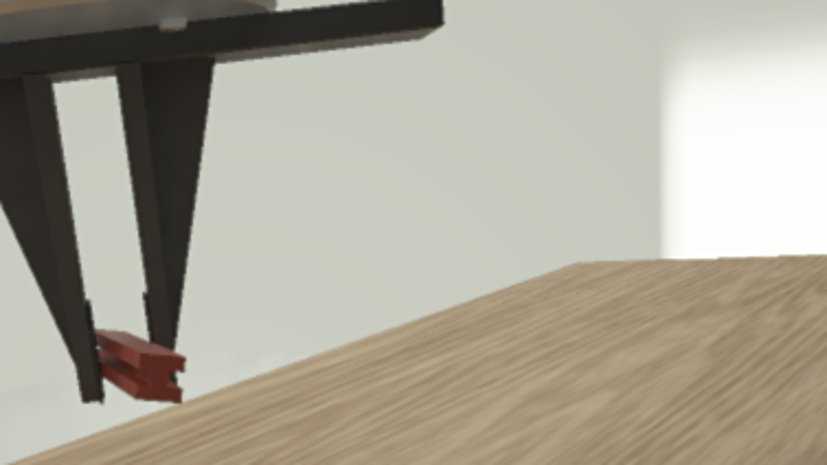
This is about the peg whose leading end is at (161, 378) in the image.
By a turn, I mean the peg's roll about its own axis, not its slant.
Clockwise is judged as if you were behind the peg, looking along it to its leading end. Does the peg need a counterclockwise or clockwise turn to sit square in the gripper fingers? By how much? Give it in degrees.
clockwise, 14.1 degrees
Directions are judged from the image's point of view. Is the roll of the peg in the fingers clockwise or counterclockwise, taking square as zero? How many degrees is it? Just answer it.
clockwise, 14.1 degrees
